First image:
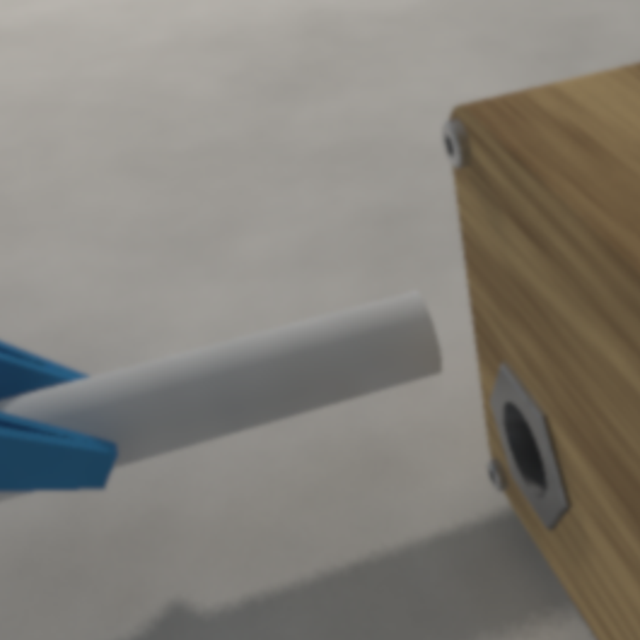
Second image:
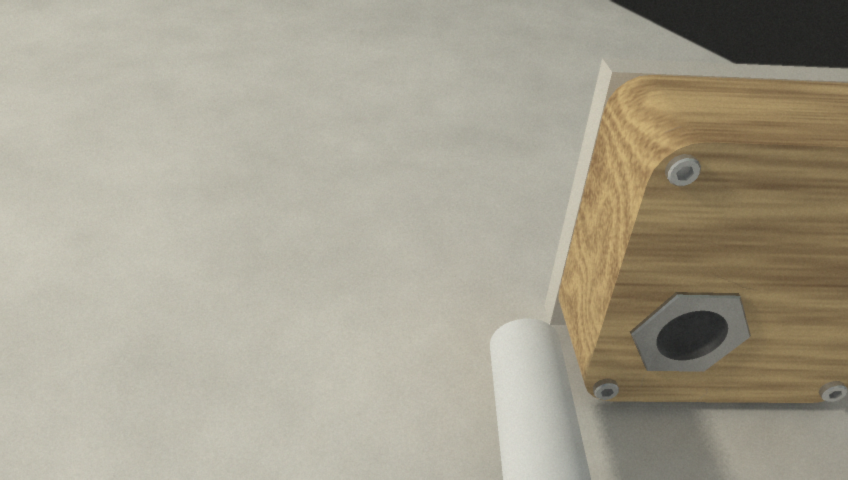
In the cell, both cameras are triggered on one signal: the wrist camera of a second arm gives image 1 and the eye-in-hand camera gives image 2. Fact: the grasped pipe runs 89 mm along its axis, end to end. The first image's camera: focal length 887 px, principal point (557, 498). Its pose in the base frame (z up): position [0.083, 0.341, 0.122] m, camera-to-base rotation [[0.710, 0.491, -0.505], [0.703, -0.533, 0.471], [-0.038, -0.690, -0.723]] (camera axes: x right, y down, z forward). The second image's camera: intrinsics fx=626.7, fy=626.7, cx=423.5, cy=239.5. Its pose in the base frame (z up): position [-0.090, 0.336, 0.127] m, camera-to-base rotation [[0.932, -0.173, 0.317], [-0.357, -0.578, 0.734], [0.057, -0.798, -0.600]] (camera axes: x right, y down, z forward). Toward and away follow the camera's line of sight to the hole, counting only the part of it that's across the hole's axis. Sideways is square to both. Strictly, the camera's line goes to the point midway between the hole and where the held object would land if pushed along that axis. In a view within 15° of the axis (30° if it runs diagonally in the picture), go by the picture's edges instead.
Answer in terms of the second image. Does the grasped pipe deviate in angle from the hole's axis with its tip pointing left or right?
right
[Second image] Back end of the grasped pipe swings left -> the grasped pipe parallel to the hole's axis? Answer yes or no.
no
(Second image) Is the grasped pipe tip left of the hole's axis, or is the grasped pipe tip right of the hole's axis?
left
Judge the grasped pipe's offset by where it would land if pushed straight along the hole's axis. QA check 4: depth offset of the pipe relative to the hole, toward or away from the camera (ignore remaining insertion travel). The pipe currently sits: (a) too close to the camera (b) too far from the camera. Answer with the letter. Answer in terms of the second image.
a
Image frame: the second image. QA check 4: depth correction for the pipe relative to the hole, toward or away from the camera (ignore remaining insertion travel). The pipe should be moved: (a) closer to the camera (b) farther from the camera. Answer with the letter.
b
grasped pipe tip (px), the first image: (427, 332)
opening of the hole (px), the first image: (524, 450)
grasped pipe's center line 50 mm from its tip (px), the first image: (143, 411)
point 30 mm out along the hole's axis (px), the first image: (335, 518)
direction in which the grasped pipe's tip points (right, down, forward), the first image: [0.91, -0.31, 0.25]
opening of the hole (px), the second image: (692, 336)
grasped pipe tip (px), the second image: (524, 343)
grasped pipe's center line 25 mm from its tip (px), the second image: (540, 441)
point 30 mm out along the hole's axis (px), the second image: (752, 453)
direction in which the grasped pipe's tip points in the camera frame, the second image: [0.01, -0.60, 0.80]
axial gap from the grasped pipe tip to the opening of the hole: 2 mm
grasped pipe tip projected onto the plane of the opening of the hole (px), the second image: (523, 338)
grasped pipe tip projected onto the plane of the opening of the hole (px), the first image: (436, 329)
